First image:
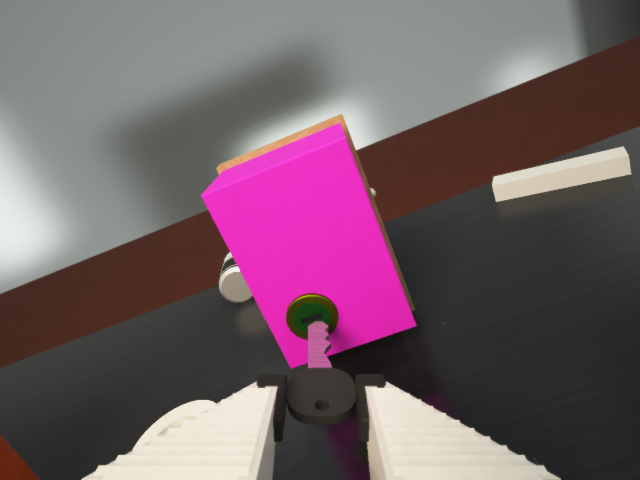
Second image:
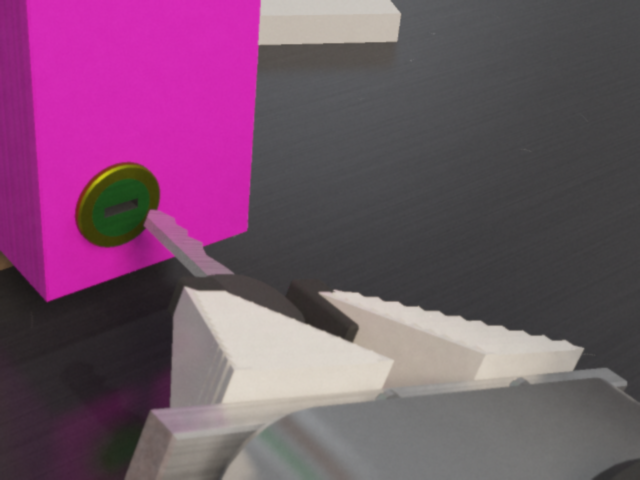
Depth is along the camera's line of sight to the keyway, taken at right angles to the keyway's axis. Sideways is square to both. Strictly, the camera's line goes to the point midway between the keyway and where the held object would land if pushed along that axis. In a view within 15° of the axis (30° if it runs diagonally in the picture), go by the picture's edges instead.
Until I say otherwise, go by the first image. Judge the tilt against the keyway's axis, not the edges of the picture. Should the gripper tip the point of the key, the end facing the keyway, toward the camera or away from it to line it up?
Away from it

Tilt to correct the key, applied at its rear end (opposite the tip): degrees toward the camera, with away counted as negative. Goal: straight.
3°

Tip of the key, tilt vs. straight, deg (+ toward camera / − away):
3°

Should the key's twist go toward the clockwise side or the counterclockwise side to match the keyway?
counterclockwise

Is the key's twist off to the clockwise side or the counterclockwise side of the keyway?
clockwise

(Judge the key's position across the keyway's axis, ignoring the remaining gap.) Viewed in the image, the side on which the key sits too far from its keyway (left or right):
Right

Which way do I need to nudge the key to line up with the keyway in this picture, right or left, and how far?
Left, 2.5 mm

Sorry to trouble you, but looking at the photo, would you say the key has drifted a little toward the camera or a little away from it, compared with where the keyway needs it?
toward

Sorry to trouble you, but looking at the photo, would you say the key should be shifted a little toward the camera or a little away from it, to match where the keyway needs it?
away

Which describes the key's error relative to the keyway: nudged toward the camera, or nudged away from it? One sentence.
It's nudged toward the camera.
